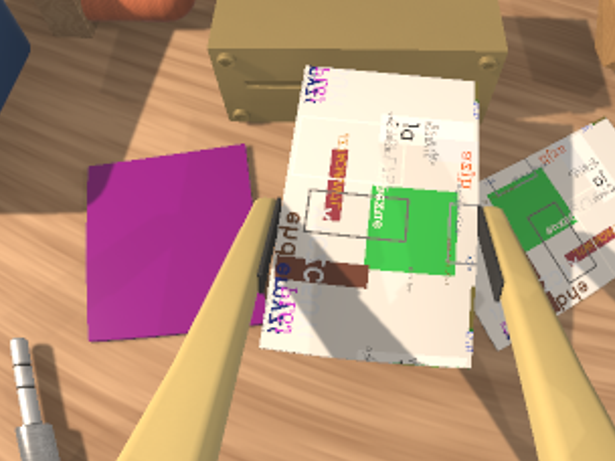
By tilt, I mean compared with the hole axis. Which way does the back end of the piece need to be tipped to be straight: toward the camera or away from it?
The back end needs to be tipped toward the camera.
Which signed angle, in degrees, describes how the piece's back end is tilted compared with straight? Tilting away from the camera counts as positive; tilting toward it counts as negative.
+3°
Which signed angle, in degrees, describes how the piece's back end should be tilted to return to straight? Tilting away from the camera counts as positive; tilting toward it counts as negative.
-3°
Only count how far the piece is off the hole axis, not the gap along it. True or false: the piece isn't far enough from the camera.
True
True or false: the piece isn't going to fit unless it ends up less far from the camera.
False
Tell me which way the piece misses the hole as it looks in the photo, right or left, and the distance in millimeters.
Right, 19.8 millimeters
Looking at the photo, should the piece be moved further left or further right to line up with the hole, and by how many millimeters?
Further left, 19.8 mm
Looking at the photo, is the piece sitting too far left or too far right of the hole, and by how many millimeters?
Too far right, 19.8 mm
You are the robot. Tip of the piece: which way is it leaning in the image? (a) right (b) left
a
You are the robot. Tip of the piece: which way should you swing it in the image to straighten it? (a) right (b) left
b
